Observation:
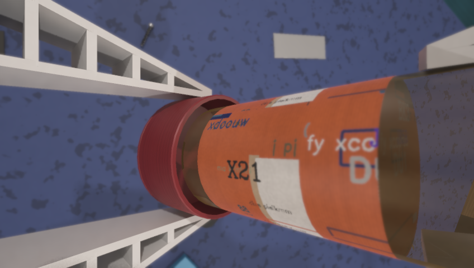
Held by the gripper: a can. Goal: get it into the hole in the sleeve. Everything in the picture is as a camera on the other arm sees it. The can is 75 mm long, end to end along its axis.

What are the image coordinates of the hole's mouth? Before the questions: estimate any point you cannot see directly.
(224, 156)

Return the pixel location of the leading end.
(220, 156)

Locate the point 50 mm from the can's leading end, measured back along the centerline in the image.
(354, 162)

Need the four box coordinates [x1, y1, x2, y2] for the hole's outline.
[176, 98, 257, 214]

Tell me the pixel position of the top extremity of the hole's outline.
(229, 100)

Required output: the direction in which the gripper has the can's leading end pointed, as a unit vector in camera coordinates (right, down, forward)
[-0.70, 0.04, 0.71]

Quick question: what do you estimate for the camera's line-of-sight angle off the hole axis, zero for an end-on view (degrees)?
46°

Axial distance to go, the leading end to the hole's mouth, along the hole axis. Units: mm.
2 mm

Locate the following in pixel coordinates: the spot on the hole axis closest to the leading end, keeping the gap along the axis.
(227, 156)

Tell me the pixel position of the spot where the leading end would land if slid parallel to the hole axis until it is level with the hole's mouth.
(217, 156)

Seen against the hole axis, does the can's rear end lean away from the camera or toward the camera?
toward

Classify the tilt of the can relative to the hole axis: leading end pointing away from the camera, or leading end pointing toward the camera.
away

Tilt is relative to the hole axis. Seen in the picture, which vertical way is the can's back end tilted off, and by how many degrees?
Up, 2°

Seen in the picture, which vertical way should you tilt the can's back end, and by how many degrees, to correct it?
Down, 2°

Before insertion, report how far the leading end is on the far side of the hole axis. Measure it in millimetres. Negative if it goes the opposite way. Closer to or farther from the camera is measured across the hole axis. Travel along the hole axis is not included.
-4
